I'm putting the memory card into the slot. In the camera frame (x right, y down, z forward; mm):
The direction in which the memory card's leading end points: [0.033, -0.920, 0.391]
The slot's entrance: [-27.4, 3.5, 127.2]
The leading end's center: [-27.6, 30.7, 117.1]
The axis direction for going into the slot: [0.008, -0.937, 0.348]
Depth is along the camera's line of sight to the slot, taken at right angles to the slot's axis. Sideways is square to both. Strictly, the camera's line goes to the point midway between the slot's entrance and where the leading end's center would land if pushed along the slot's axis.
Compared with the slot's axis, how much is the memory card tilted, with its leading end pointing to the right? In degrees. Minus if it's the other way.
2

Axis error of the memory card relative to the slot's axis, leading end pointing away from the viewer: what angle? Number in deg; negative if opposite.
2

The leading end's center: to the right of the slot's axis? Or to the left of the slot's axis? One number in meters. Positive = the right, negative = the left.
0.0000
